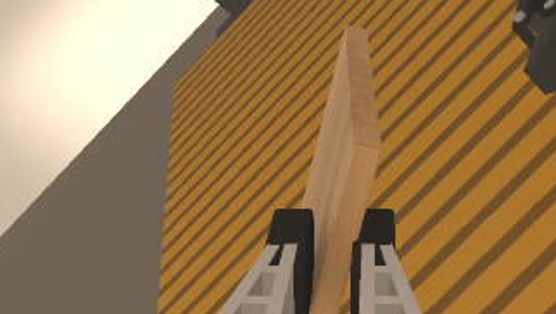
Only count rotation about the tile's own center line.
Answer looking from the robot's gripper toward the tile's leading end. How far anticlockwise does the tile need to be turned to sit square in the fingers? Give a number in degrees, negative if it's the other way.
13

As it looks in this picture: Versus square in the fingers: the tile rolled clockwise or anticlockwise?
Clockwise

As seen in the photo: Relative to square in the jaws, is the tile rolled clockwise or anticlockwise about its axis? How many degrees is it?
Clockwise, 13°
